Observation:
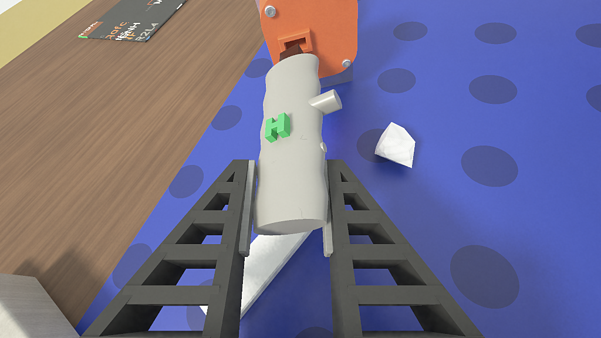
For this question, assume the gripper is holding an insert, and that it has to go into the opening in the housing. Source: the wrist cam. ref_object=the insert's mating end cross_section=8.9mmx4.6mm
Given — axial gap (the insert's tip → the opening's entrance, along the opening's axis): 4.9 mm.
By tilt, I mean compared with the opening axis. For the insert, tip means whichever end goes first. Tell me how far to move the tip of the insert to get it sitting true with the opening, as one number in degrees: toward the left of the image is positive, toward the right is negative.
6°
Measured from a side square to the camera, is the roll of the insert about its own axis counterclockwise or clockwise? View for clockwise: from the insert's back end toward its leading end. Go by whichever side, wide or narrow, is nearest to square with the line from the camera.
Counterclockwise
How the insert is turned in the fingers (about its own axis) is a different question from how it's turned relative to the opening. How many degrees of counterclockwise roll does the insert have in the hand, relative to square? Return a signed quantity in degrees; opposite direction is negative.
30
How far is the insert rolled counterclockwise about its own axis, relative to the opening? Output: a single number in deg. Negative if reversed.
19
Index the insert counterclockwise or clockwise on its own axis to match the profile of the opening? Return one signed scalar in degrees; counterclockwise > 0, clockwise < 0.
-19
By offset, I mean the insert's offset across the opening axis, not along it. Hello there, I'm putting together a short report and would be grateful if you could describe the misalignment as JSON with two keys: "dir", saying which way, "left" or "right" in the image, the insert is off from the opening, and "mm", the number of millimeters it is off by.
{"dir": "left", "mm": 2.3}
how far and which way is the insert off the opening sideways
2.3 mm left
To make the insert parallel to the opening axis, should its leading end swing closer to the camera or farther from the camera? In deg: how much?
1° farther
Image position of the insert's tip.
(291, 52)
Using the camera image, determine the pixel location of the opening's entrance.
(295, 45)
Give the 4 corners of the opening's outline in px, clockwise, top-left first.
(284, 43), (305, 37), (307, 48), (286, 53)
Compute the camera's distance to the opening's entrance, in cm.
11.9 cm
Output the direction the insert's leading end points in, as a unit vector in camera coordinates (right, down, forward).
[0.00, -0.86, 0.51]
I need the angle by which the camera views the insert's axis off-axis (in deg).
34
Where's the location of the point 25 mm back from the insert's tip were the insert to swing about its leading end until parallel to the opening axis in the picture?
(297, 92)
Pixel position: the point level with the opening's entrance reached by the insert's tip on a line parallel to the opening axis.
(290, 45)
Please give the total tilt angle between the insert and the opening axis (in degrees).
6
